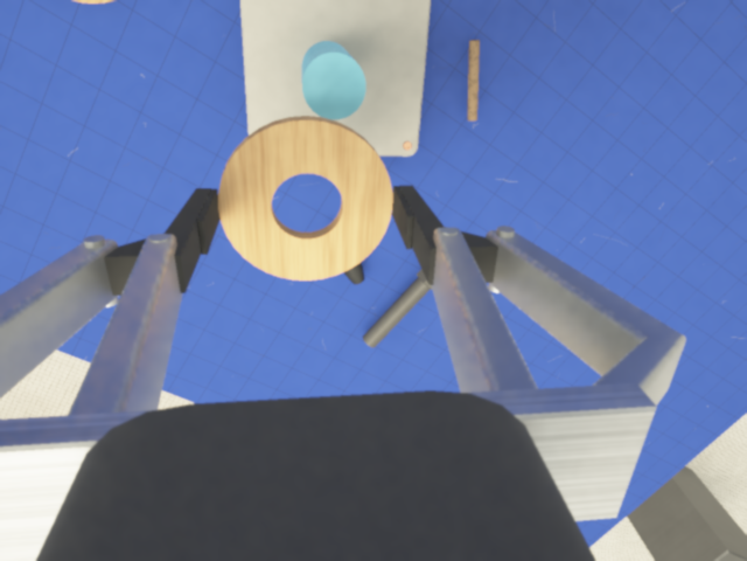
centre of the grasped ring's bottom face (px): (306, 200)
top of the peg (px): (334, 87)
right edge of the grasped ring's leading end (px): (389, 196)
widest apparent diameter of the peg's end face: 68 px
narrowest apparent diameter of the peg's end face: 64 px
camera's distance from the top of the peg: 19.7 cm
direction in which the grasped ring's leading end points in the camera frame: [-0.15, -0.54, 0.83]
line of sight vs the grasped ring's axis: 24°
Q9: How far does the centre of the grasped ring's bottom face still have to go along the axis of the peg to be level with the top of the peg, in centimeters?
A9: Can't tell exactly from nearly end-on: roughly 0.80 to 2.90 cm. A look from the side would help.
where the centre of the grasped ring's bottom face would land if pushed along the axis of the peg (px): (306, 179)
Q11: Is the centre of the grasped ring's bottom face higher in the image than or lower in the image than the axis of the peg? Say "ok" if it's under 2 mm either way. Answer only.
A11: lower
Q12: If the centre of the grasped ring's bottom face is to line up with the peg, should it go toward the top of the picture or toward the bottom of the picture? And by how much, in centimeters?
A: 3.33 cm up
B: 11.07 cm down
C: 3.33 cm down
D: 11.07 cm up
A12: A
